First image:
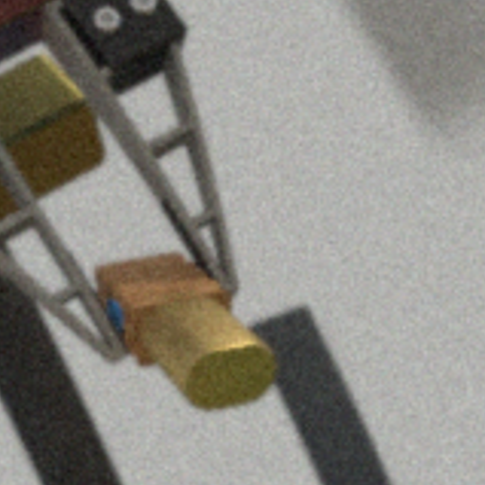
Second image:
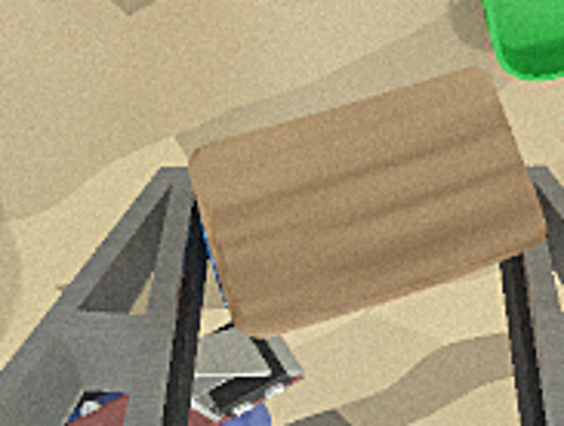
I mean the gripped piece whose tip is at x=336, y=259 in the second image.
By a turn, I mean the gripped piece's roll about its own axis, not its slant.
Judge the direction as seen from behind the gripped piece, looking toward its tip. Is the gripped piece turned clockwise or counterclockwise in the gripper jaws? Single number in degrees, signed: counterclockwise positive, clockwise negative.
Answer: 18
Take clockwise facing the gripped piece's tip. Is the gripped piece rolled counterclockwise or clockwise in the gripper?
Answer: Clockwise
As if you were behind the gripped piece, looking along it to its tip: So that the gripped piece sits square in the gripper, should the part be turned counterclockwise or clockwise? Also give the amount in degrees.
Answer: Clockwise, 18°
